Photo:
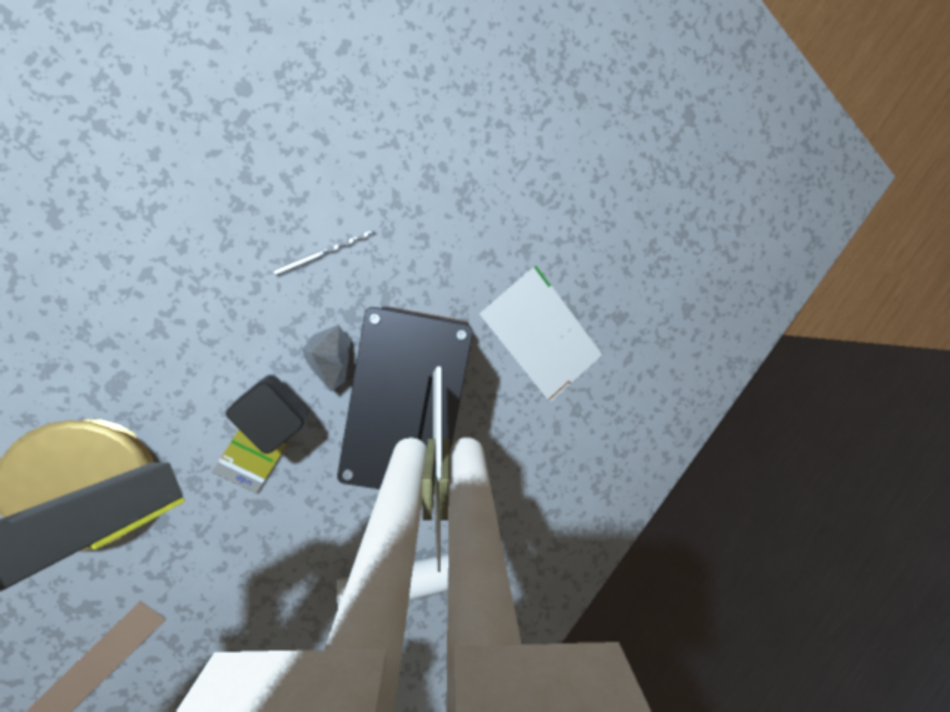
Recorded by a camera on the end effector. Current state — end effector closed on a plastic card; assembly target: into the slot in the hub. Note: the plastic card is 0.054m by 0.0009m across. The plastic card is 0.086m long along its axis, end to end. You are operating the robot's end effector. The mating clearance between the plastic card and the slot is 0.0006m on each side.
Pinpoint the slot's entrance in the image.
[421, 430]
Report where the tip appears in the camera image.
[434, 434]
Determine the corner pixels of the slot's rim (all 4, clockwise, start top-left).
[428, 376], [433, 377], [413, 483], [409, 483]
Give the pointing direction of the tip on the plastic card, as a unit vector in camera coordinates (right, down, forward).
[-0.10, 0.05, 0.99]
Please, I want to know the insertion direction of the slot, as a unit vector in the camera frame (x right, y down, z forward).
[-0.06, -0.09, 0.99]
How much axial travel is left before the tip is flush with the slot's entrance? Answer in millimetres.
Unclear when looking along the axis: probably 13 to 39 mm. A side view would help.
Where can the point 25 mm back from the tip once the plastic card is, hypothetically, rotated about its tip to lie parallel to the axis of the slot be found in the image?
[432, 450]
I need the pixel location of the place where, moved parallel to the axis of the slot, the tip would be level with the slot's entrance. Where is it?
[435, 420]
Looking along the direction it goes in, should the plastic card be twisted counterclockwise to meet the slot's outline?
No.
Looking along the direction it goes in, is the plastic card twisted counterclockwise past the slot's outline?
Yes.
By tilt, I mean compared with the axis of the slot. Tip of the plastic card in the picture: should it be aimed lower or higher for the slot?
higher
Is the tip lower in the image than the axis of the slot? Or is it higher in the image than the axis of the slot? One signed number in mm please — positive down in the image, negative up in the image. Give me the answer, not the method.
-5
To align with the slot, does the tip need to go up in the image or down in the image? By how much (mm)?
5 mm down
